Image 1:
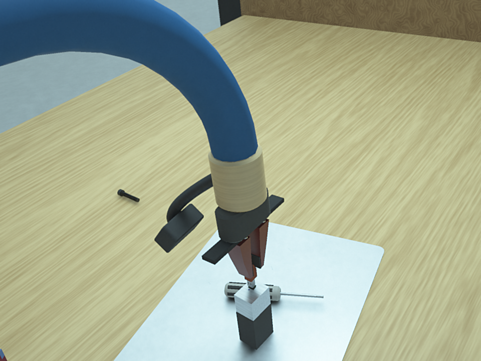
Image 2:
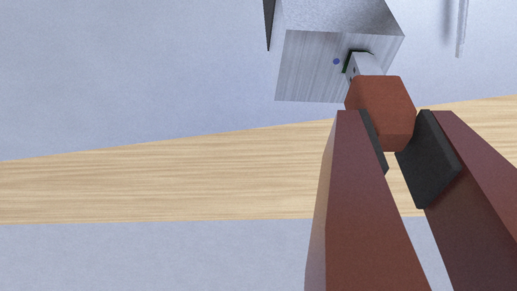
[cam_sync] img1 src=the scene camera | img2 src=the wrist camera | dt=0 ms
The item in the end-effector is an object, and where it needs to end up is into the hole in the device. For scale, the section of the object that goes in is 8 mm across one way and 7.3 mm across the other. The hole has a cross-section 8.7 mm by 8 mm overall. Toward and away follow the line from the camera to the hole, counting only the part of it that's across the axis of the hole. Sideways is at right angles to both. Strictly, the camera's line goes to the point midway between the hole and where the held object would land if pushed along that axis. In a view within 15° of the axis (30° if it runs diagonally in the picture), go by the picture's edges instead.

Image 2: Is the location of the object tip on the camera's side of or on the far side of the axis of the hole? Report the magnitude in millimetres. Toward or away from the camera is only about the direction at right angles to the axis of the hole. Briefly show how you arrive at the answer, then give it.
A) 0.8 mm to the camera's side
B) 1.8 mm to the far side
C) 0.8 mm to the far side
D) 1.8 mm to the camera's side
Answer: Image 2: leading end at (360, 63), hole at (357, 62)
Image 1: leading end at (251, 285), hole at (252, 286)
Let g be the gap along the axis, d the offset away from image 2's camera, and s the offset to the right in image 2
s ≈ 0.5 mm
In image 2 it looks 0.6 mm out along the axis: 0.65 g + 0.76 d = 0.6
In image 1 it looks -0.7 mm across the axis (right is positive): 0.99 d + 0.15 s = -0.7
Solving: g = 1.8 mm, d = -0.8 mm
Final answer: A
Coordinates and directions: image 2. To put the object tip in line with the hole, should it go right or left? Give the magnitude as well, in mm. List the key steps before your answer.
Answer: Leading end at (360, 63), hole at (357, 62)
Gap along the axis ≈ 1.7 mm
Pushed straight in, it lands at (358, 59)
Its miss has a component of 1.9 px right
Scale that way ≈ 3.53 px/mm
Offset = 1.9 / 3.53 = 0.5 mm
Final answer: 0.5 mm left
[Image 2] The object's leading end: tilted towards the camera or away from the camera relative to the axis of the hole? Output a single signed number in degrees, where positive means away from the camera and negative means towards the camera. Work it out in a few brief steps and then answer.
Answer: Leading end at (360, 63)
30 mm back along its center line: (389, 139)
If it were straight, that would be at (389, 139)
The difference has a component of 0.0 px away from the camera
At about 2.38 px/mm, that's 0.0 / 2.38 = 0.0 mm
Its tail end leans asin(0.0 / 30) = 0° that way
Final answer: 0
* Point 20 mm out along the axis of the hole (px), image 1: (251, 274)
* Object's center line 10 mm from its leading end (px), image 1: (251, 279)
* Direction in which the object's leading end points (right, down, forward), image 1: [0.09, 0.84, 0.54]
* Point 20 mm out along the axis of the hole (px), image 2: (375, 108)
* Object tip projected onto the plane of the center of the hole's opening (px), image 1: (251, 286)
